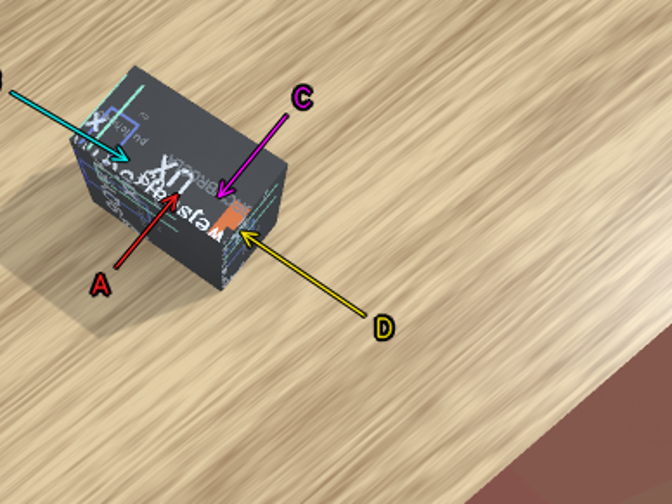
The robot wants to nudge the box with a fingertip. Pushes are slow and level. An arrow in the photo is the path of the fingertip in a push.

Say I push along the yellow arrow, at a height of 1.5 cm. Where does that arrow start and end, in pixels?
From [364, 315] to [242, 232]

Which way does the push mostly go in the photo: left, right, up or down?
left

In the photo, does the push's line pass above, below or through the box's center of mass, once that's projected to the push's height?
Through it

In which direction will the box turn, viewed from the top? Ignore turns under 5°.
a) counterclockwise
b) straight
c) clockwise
b
